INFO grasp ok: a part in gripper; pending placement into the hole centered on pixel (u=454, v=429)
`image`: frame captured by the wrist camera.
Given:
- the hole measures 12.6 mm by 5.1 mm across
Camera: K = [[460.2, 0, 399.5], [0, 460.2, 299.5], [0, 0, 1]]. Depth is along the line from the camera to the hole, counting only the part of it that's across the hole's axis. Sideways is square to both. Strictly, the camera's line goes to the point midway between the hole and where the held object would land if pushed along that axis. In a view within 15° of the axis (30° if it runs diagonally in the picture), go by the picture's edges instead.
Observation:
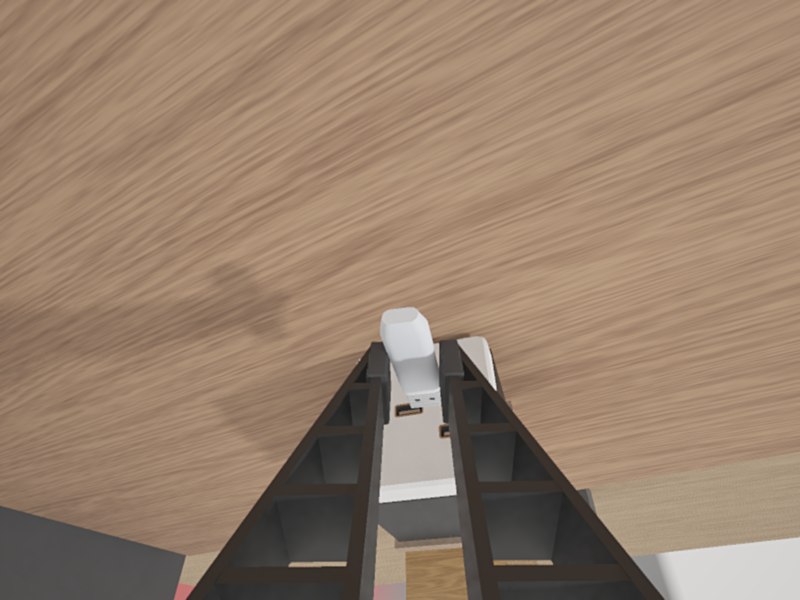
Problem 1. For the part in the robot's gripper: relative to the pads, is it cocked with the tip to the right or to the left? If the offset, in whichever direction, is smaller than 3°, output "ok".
right

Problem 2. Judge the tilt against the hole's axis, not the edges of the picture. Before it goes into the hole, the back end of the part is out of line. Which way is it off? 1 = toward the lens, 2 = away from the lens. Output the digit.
1

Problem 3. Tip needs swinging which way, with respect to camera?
Toward the camera.

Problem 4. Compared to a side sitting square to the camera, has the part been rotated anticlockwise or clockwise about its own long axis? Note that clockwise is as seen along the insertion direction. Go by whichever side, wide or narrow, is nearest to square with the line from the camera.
clockwise

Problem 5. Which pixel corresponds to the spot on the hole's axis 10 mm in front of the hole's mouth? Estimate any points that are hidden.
(449, 419)

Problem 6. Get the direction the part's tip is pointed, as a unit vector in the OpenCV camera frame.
[0.19, 0.64, 0.75]

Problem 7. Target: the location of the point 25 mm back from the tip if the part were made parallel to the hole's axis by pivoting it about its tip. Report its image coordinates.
(407, 365)

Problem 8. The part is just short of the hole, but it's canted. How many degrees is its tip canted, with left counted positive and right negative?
+6°

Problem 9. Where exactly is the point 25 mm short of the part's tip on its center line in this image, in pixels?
(415, 365)

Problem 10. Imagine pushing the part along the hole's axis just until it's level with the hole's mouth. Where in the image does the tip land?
(450, 443)

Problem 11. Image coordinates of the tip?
(427, 401)

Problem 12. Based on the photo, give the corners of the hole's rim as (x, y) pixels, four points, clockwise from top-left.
(440, 426), (468, 422), (469, 433), (440, 437)

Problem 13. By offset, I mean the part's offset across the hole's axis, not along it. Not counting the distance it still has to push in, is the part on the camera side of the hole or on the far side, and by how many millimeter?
On the camera side, 5 mm.

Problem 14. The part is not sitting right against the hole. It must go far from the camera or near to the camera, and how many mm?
Far from the camera, by 5 mm.

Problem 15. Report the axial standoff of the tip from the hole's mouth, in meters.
0.039
